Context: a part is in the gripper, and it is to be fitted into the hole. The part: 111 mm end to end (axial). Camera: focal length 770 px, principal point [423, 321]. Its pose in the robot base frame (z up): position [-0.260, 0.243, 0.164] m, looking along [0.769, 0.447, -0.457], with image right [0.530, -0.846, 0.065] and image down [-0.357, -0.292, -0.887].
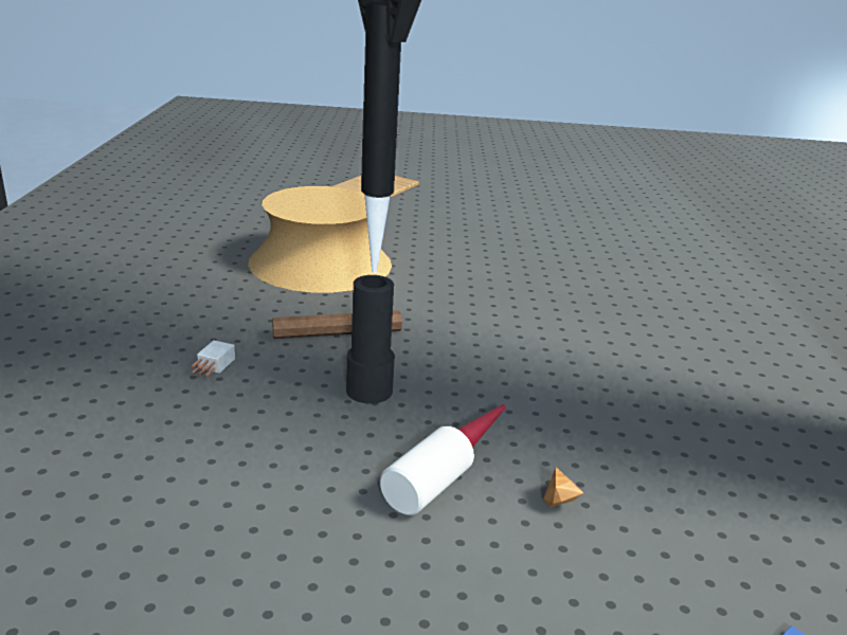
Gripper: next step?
It's lined up and straight, so guide it straight in.
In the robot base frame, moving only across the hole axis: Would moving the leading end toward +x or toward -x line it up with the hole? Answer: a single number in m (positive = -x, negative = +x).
0.0001
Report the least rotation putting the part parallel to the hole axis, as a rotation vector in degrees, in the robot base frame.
[0, 0, 0]
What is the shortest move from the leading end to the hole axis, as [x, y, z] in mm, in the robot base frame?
[-0.1, 0.1, 0.0]
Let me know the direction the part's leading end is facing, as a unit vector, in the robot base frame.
[0.00, 0.00, -1.00]
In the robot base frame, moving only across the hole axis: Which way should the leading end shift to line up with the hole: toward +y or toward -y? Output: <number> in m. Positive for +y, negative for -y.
0.0001
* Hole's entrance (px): [373, 282]
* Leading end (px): [374, 272]
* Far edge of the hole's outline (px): [373, 277]
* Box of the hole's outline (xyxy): [360, 277, 386, 288]
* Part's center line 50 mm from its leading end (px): [378, 160]
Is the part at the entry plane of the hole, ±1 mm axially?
No
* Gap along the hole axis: 0.0051 m
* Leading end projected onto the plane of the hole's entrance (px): [373, 282]
